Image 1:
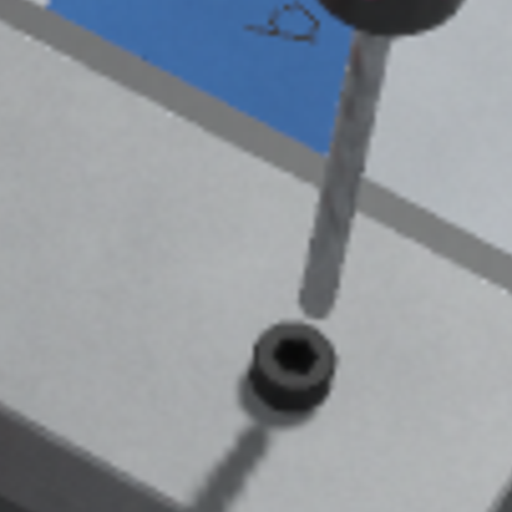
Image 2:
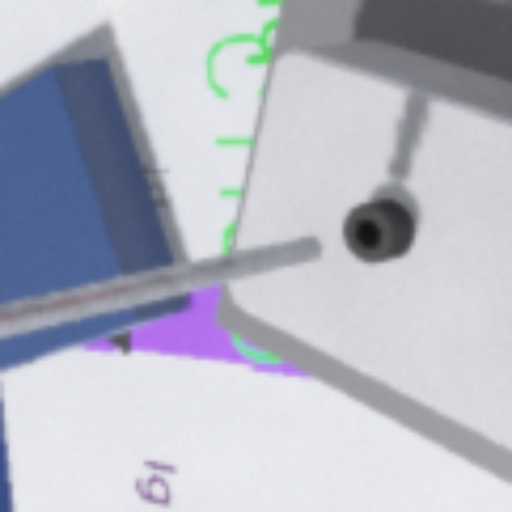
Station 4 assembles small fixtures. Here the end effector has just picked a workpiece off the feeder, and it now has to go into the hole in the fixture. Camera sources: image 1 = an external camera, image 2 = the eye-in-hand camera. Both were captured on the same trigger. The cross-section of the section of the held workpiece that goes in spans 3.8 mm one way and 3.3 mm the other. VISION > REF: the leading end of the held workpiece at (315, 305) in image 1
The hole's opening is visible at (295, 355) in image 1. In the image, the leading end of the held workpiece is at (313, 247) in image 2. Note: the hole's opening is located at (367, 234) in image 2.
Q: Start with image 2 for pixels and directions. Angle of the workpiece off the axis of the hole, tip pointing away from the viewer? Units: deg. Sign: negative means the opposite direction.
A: 0
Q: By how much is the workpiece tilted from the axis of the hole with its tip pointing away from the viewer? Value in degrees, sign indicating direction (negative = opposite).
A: 0
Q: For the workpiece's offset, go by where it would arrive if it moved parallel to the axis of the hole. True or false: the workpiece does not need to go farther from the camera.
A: True
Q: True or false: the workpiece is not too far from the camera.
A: False
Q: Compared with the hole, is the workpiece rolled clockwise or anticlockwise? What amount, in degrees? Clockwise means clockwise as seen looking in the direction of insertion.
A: Unclear from this view: somewhere between 28 deg clockwise and 8 deg anticlockwise. A closer look or another angle would help.
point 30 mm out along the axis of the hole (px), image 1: (326, 206)
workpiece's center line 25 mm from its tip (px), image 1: (342, 179)
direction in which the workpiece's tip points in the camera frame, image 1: [0.04, 0.60, 0.80]
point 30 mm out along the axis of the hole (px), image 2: (217, 269)
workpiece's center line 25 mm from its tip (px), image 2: (183, 278)
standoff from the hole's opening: 10.1 mm
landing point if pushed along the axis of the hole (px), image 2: (361, 236)
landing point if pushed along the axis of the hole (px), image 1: (305, 354)
